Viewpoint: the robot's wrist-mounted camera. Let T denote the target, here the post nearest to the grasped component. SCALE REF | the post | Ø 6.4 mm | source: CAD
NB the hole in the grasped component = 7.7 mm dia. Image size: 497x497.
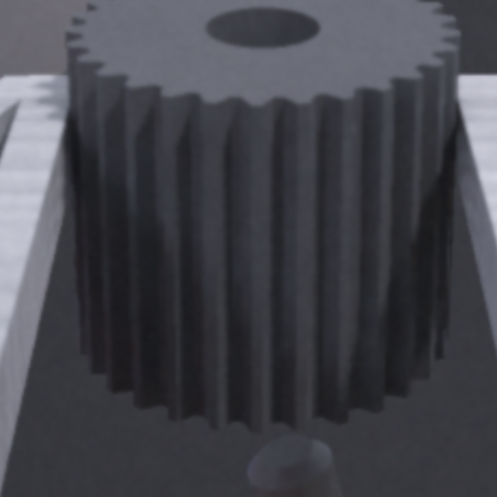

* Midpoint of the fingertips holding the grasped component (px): [264, 109]
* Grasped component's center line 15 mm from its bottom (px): [262, 135]
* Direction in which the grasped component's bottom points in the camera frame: [0.00, 0.94, 0.33]
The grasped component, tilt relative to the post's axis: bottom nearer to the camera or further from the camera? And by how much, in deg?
2.3° further
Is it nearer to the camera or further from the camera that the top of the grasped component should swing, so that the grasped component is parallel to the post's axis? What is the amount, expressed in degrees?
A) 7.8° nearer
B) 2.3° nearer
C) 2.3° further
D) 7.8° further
C
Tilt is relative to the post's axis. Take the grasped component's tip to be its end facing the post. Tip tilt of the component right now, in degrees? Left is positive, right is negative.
+12.9°
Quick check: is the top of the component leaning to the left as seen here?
No.
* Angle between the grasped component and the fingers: 90.0°
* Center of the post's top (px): [286, 450]
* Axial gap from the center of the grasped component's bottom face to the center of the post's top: 10.3 mm
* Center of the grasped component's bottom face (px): [262, 328]
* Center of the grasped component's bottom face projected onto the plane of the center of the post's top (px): [294, 449]
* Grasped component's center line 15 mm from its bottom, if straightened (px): [213, 140]
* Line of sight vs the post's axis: 57.3°
